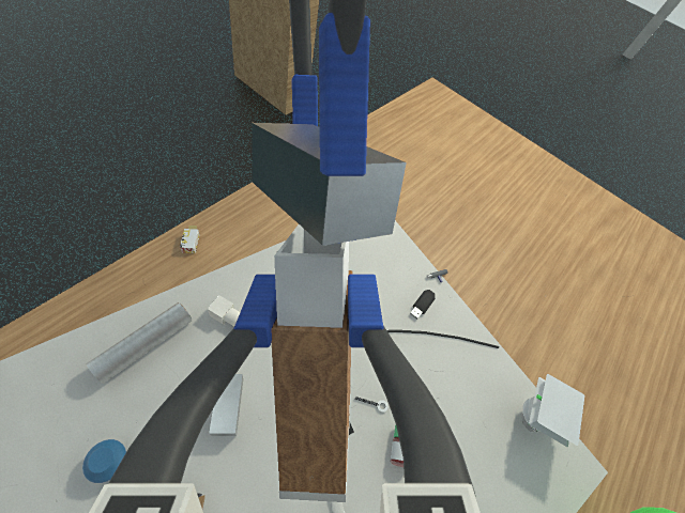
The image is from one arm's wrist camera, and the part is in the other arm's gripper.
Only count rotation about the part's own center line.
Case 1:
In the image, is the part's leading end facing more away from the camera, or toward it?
away
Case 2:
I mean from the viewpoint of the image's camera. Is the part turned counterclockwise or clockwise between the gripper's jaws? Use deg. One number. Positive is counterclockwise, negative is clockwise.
+20
